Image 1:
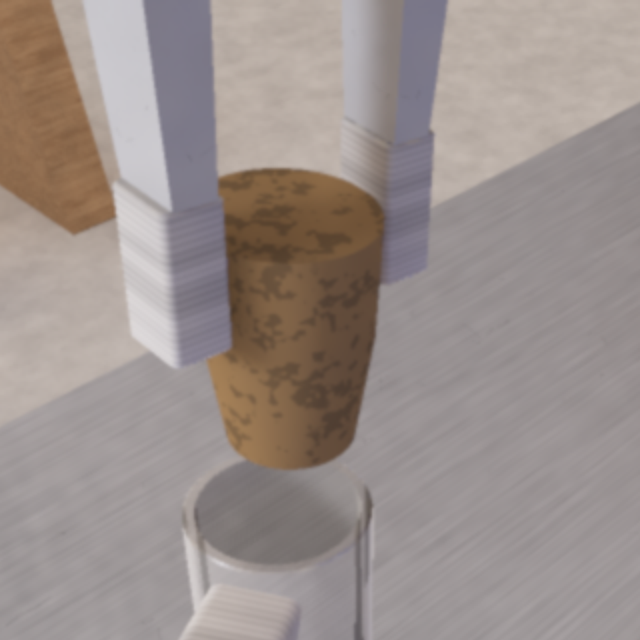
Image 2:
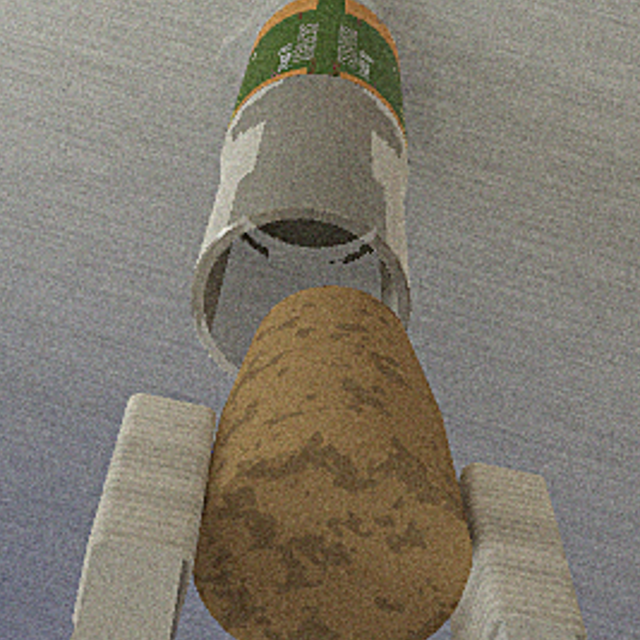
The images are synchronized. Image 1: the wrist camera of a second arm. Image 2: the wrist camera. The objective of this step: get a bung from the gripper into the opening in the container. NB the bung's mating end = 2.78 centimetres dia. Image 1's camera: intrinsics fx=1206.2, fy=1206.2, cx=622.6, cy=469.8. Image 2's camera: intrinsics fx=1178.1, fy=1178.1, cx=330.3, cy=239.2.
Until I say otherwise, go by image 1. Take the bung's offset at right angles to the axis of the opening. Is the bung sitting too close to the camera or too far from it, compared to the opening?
Too far
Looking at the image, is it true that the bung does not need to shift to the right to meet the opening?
Yes
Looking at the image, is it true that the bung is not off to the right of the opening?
No
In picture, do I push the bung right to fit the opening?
No
